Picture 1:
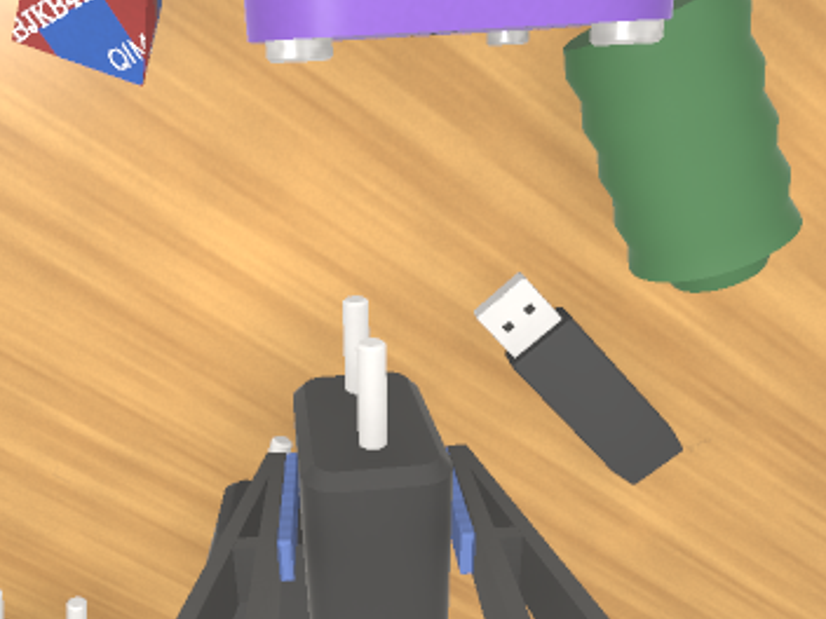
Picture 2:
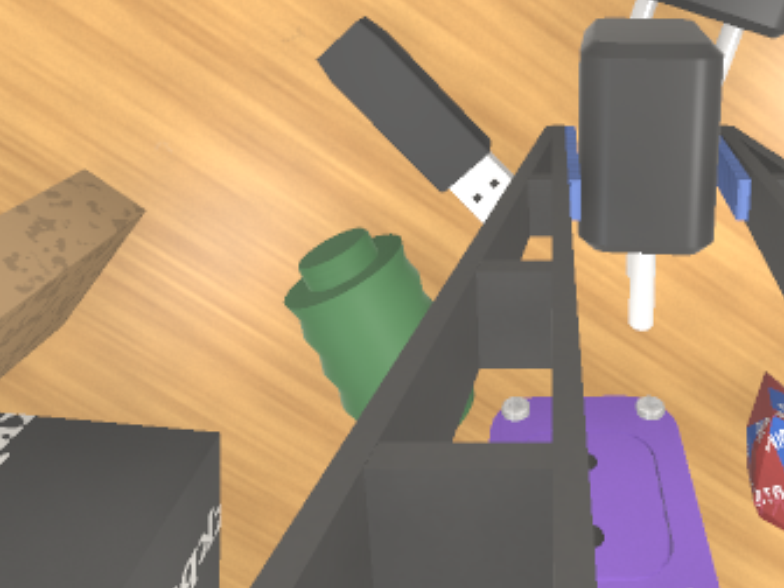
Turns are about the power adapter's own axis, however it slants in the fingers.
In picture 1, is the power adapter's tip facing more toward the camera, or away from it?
Toward
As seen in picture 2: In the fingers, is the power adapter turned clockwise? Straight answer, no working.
Yes
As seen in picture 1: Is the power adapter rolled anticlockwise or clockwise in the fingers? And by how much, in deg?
Anticlockwise, 5 degrees
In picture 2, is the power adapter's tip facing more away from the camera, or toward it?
Away
